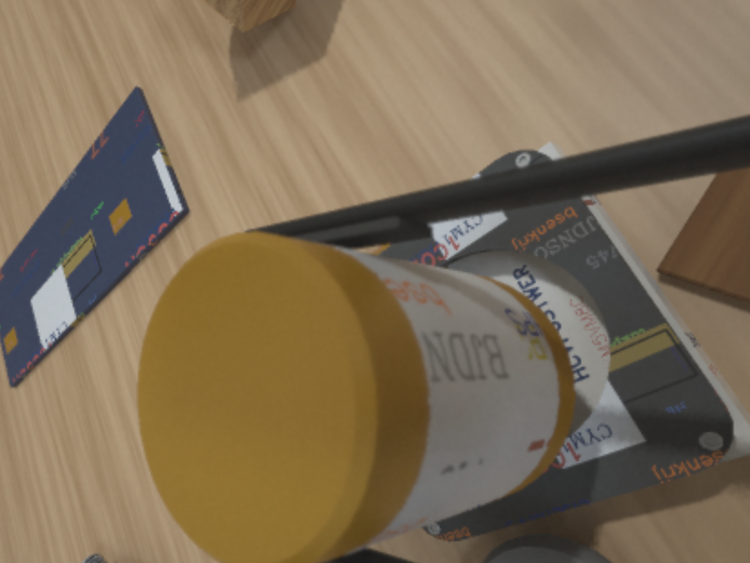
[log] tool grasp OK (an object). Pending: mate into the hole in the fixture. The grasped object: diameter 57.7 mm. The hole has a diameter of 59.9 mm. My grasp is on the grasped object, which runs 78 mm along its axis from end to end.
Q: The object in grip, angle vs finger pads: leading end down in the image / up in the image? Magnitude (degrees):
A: 0 degrees

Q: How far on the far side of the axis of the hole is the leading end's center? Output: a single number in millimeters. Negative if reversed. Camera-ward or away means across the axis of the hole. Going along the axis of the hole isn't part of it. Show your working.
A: Leading end at (451, 386), hole at (485, 354)
Gap along the axis ≈ 24.1 mm
Pushed straight in, it lands at (490, 382)
Its miss has a component of 1.9 px toward the camera
Scale that way ≈ 3.6 px/mm
Offset = 1.9 / 3.6 = 0.5 mm
Answer: -0.5

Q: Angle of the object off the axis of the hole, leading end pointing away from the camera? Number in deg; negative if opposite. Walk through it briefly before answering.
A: If it were straight, the object would be seen about 25° from end-on
It's seen about 27° from end-on
Its rear end leans 27 - 25 = 2° away from the camera, so its leading end points toward the camera
Answer: -2

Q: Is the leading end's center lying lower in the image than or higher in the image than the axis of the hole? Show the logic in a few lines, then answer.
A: Leading end at (451, 386), hole at (485, 354)
Gap along the axis ≈ 24.1 mm
Pushed straight in, it lands at (490, 382)
Its miss has a component of 28.9 px down in the image
Scale that way ≈ 3.51 px/mm
Offset = 28.9 / 3.51 = 8.2 mm
Answer: Lower

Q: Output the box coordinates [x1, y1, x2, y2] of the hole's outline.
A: [391, 249, 609, 459]

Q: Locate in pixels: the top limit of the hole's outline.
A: (476, 251)

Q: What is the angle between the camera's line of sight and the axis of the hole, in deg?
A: 22

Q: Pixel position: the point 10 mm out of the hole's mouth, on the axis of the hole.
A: (470, 354)

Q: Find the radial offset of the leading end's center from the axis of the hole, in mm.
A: 8.3
